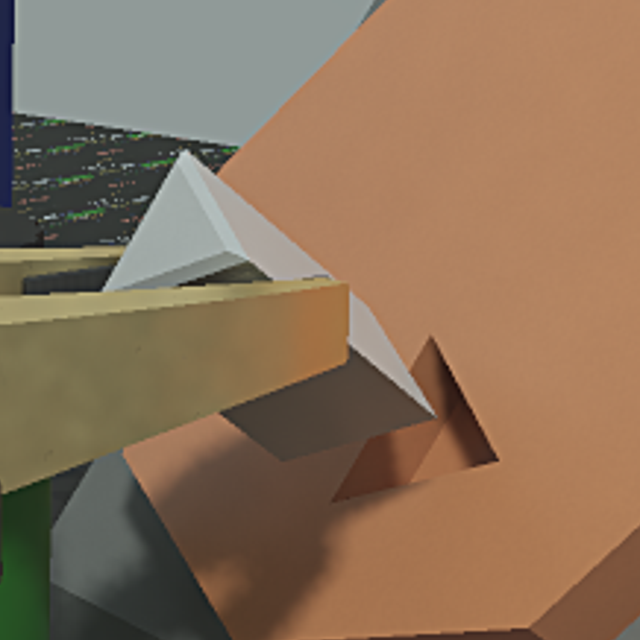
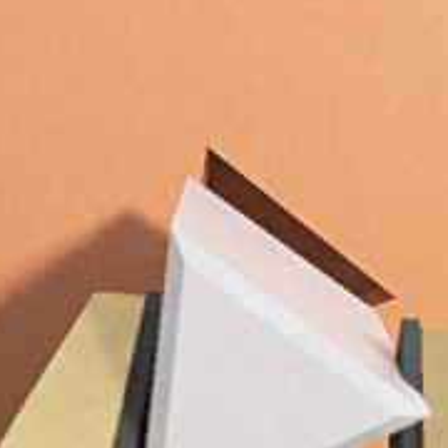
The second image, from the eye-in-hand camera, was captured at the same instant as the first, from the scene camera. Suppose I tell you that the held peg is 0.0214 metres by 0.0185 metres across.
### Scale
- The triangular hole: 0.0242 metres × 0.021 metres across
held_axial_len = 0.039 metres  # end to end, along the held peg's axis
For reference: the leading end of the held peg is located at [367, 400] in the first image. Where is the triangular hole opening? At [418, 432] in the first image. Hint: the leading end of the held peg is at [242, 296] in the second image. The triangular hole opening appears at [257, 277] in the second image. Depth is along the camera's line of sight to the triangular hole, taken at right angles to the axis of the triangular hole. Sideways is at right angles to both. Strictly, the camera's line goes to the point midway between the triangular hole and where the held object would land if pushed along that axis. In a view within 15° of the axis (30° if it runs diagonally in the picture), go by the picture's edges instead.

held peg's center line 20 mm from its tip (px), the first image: [267, 318]
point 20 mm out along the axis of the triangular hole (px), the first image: [316, 350]
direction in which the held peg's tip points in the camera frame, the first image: [0.65, 0.45, 0.62]
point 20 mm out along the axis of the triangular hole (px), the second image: [249, 313]
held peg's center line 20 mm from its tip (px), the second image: [244, 341]
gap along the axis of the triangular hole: 8.6 mm
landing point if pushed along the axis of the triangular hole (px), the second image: [246, 281]
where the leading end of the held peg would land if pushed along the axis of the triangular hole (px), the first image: [410, 434]
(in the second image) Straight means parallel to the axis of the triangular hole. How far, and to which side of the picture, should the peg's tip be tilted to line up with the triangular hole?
3° to the right
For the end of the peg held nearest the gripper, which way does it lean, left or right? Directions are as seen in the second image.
right
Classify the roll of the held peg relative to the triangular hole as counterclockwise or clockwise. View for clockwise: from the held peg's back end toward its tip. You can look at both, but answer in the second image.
counterclockwise
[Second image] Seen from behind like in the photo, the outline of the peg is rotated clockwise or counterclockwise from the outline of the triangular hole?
counterclockwise
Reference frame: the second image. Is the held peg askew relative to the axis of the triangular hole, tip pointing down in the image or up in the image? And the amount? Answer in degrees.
1° up
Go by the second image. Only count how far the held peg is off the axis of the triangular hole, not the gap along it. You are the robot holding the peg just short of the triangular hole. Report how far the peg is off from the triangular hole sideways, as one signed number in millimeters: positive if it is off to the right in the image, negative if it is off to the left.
-1.1 mm
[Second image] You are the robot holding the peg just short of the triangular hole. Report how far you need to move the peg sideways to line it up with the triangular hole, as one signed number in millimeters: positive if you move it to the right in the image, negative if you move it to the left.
+1.1 mm
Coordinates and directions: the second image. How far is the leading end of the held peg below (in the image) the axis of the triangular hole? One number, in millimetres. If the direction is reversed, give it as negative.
0.4
